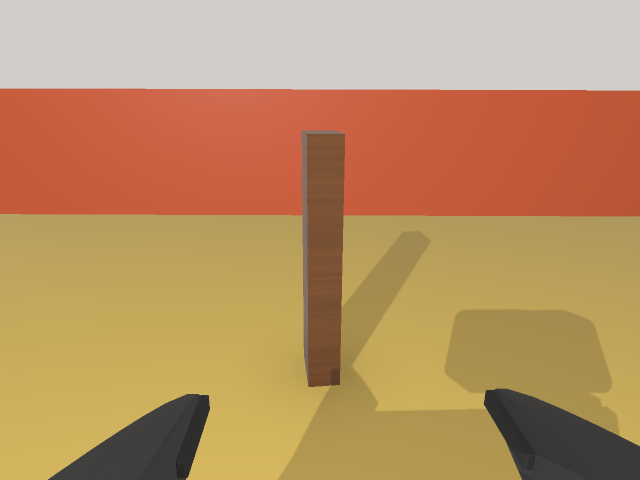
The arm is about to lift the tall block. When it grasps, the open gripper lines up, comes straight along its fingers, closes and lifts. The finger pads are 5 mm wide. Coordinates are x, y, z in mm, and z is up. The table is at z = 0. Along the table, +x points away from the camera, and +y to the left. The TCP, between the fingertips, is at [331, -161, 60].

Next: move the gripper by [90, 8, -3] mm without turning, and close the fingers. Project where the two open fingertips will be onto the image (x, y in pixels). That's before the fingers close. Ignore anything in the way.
[243, 273] and [393, 272]

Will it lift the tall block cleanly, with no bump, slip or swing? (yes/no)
yes
